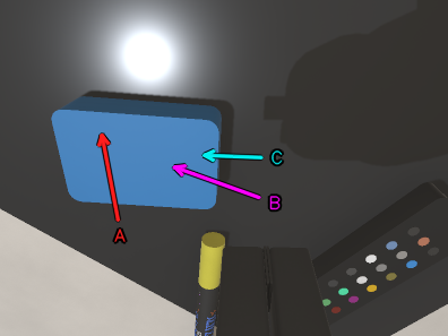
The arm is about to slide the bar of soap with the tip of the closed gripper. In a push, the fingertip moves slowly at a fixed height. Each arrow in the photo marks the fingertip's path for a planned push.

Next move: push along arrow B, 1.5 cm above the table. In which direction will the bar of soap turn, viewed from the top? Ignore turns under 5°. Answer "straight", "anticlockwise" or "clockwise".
straight
